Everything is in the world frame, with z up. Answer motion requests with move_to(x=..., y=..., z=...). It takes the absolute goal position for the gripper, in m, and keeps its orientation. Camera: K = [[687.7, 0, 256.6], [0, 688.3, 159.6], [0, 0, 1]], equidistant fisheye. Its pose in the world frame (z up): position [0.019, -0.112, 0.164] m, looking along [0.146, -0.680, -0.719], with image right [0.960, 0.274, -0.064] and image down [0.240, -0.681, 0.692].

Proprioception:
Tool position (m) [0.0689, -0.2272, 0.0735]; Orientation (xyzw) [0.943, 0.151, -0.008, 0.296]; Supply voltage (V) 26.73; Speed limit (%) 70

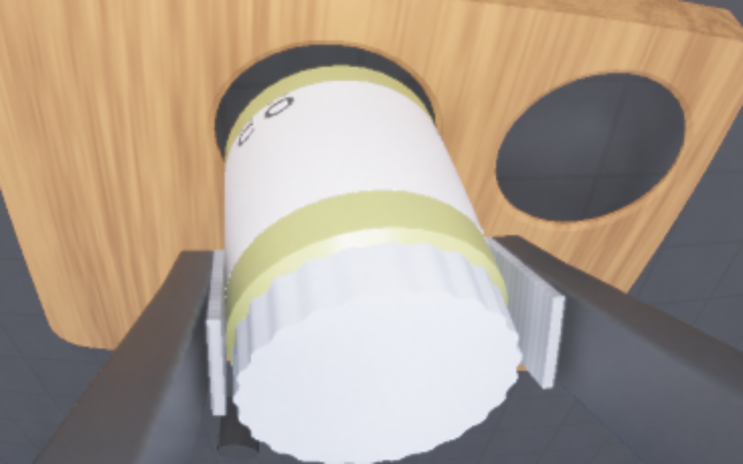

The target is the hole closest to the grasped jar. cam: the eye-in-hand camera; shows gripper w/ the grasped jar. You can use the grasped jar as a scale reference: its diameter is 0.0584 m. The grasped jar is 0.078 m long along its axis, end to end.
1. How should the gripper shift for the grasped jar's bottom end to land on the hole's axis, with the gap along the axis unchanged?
move_to(x=0.0670, y=-0.2270, z=0.0735)

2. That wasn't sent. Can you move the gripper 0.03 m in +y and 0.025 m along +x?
move_to(x=0.0939, y=-0.1972, z=0.0735)
